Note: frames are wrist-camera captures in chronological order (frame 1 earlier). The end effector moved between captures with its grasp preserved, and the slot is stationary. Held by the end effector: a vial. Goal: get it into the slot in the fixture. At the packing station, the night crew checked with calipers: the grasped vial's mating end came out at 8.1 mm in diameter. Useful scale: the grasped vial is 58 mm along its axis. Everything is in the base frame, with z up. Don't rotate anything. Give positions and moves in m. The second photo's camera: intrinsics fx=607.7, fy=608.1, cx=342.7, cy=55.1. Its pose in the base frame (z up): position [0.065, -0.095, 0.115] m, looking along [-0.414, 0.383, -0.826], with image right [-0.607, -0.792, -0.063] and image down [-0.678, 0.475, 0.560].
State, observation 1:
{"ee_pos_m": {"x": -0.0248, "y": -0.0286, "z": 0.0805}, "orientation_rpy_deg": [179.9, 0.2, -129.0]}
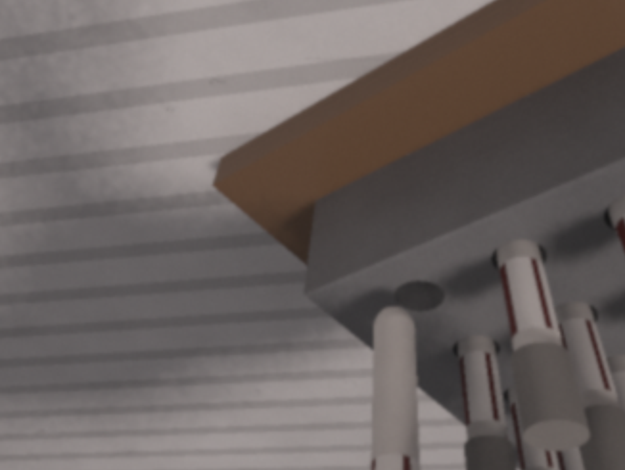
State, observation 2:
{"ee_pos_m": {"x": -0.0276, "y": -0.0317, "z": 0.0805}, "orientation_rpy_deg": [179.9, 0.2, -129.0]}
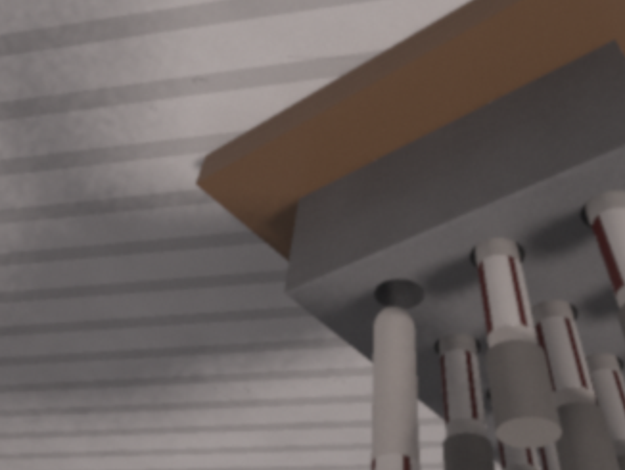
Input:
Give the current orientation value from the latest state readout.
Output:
[179.9, 0.2, -129.0]
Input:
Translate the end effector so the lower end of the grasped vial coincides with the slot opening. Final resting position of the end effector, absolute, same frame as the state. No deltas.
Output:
{"x": -0.0284, "y": -0.0325, "z": 0.0766}
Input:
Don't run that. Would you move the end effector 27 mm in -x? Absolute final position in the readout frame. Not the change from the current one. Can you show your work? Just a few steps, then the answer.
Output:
Now at {"x": -0.0276, "y": -0.0317, "z": 0.0805}
Move by {"x": -0.0270, "y": 0.0000, "z": 0.0000}
x: -0.0276 - 0.0270 = -0.0546
y: -0.0317 + 0.0000 = -0.0317
z: 0.0805 + 0.0000 = 0.0805
=> {"x": -0.0546, "y": -0.0317, "z": 0.0805}
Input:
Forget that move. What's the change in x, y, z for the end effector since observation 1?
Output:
{"x": -0.0028, "y": -0.0031, "z": 0.0000}
